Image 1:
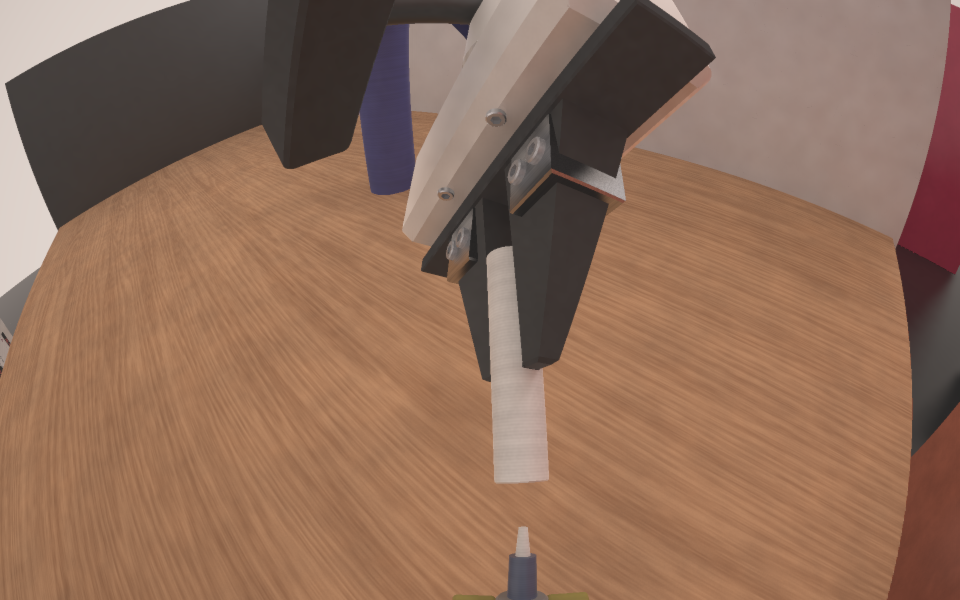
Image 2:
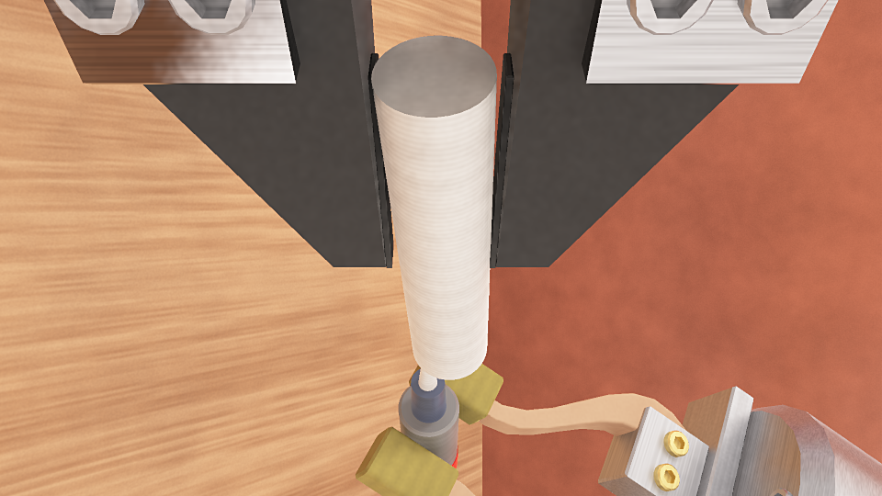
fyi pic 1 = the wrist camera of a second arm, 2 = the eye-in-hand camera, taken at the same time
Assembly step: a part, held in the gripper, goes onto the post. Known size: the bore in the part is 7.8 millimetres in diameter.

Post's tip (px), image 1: (523, 527)
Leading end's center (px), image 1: (521, 482)
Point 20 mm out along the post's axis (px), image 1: (523, 438)
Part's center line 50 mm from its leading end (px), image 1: (510, 265)
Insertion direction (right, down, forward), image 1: [-0.01, 0.93, -0.37]
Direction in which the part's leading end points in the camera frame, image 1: [0.03, 0.92, -0.39]
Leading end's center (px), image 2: (449, 346)
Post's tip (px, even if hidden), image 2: (427, 364)
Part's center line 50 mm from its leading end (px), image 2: (435, 91)
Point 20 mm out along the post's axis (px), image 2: (425, 299)
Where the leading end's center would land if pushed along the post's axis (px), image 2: (449, 378)
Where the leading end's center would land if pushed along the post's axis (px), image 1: (521, 530)

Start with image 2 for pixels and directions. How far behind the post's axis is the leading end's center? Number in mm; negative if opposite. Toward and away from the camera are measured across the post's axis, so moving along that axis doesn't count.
-3

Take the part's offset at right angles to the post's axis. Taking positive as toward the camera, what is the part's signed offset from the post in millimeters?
+3 mm

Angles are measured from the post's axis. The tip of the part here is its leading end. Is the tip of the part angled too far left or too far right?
Too far right

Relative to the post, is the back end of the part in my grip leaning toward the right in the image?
No

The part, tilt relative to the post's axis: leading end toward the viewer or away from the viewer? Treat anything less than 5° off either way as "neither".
neither

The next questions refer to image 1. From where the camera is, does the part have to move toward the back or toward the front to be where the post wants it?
back

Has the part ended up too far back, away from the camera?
No

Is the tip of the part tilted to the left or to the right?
The tip is tilted to the right.
